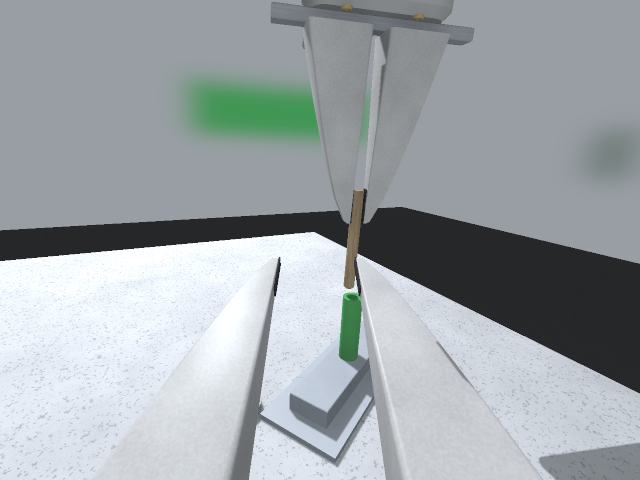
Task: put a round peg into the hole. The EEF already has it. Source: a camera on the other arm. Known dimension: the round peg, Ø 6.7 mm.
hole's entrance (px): (352, 296)
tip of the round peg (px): (348, 287)
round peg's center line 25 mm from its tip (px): (352, 249)
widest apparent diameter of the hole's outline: 12 px
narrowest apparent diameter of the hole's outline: 5 px
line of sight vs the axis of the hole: 65°
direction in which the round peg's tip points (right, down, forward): [-0.06, 0.95, 0.32]
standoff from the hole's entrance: 7.1 mm
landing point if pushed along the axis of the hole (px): (347, 297)
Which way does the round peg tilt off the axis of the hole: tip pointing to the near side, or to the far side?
far side
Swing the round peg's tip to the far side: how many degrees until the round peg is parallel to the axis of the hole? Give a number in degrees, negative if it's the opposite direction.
-3
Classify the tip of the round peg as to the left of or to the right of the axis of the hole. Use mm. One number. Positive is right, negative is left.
-3.2
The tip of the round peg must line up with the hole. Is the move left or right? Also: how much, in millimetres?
3.2 mm right
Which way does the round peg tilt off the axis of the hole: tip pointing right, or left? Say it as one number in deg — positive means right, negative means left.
-1
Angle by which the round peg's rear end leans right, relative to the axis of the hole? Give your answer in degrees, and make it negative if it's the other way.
1
